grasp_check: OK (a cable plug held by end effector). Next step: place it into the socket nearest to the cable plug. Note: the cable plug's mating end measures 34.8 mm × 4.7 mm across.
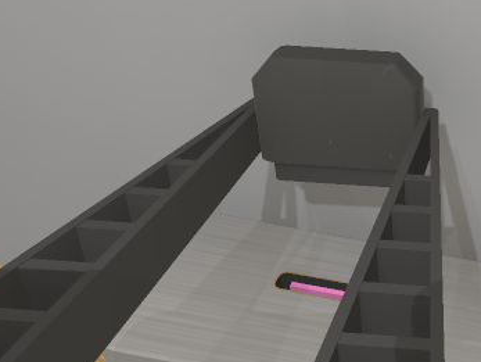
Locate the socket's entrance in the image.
[341, 290]

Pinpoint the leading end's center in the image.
[346, 179]

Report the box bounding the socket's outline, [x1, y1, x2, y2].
[275, 273, 405, 309]

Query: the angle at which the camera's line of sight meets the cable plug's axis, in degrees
55.5°

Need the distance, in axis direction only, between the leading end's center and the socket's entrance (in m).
0.0350 m

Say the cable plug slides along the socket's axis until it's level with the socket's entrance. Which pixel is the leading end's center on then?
[346, 277]

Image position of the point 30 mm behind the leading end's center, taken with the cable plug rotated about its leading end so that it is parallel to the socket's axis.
[346, 78]

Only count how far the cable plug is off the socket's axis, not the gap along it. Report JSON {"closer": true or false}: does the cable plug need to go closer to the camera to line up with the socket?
{"closer": true}

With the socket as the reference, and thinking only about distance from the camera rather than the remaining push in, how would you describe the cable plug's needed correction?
Closer to the camera

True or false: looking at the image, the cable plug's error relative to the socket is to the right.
True

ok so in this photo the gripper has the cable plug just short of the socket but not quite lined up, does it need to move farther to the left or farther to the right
farther to the left

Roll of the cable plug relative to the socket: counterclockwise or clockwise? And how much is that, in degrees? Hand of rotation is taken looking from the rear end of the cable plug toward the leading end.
Counterclockwise, 3.0°

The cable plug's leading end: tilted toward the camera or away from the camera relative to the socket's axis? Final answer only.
Toward

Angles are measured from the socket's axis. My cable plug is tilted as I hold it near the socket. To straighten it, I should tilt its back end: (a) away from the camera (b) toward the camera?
b
